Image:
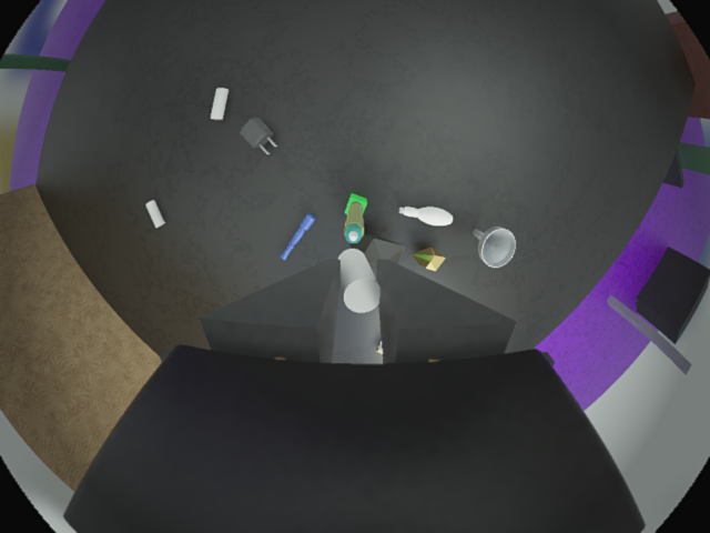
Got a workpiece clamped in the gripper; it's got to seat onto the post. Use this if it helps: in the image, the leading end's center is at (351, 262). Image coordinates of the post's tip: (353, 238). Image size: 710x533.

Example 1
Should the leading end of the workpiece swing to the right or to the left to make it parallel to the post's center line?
right
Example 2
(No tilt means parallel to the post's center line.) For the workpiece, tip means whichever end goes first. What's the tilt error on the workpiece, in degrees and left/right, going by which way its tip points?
8° left
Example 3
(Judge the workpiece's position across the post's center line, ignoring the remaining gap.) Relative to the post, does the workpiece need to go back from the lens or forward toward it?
Forward toward the lens, 6.3 mm.
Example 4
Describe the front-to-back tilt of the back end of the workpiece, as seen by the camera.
Leaning toward the camera
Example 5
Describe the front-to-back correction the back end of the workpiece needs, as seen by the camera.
Leaning away from the camera
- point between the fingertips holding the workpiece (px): (358, 269)
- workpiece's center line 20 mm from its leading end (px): (356, 276)
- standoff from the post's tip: 25.3 mm
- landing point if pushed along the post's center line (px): (353, 247)
